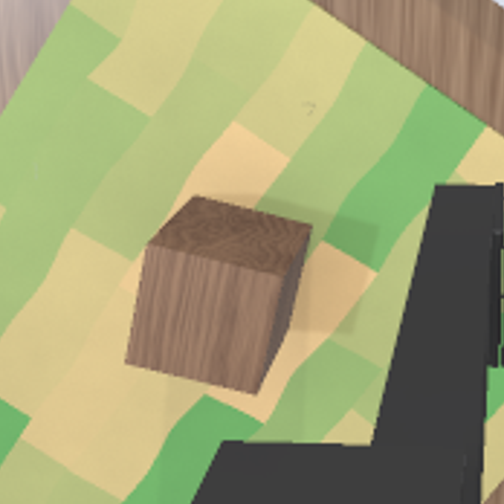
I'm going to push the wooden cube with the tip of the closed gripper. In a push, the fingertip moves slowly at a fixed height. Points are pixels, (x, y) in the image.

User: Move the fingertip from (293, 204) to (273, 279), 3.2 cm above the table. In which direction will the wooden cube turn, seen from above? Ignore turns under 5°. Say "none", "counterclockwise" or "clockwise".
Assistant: clockwise
